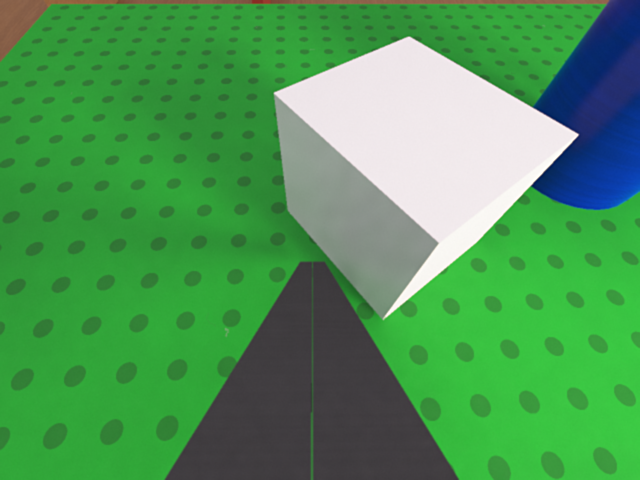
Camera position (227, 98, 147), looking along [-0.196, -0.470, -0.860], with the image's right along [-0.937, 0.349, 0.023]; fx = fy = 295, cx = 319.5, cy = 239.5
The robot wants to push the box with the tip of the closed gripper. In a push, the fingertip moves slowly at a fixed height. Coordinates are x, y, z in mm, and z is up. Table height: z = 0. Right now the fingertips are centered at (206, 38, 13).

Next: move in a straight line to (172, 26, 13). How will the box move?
It slides along with almost no turn.

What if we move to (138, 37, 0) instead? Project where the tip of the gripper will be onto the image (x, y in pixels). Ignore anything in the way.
(420, 239)

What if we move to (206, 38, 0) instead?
(312, 276)
